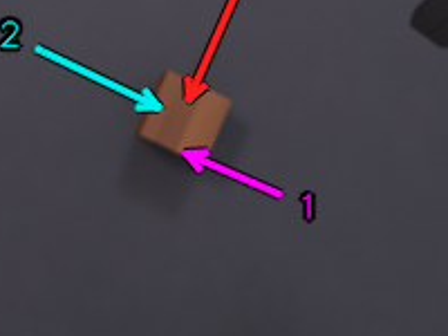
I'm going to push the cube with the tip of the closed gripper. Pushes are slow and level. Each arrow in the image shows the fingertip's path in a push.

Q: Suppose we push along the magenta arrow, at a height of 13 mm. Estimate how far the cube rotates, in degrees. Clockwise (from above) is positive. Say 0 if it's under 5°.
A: 19
